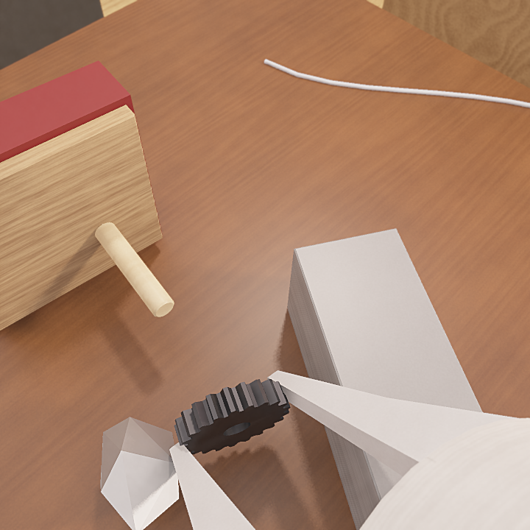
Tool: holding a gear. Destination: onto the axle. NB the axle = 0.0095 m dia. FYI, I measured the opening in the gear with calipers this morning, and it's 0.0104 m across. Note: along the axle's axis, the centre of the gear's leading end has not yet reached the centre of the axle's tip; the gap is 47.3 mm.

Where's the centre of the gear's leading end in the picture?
(229, 406)

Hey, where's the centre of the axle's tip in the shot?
(164, 309)

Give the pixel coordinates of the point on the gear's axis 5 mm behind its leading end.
(233, 419)

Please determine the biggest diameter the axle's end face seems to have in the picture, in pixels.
20 px

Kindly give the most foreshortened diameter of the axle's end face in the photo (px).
9 px

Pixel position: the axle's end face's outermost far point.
(167, 313)

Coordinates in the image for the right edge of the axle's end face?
(173, 303)

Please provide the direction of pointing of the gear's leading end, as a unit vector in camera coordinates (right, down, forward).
[-0.36, -0.79, 0.50]

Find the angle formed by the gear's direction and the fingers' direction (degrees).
48 degrees

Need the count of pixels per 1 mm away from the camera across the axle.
1.2

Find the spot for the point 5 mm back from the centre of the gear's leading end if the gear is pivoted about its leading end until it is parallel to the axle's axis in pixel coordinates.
(237, 417)

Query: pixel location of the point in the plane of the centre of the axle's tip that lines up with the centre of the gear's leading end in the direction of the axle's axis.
(160, 314)

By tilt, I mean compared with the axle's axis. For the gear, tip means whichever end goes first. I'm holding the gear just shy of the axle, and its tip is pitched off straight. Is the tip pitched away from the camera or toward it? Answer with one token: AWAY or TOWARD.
AWAY

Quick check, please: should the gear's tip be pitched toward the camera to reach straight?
Yes

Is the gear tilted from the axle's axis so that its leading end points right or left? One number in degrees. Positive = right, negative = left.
17

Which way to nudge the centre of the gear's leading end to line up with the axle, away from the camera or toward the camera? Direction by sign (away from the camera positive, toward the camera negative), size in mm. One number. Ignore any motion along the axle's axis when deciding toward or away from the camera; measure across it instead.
-0.8
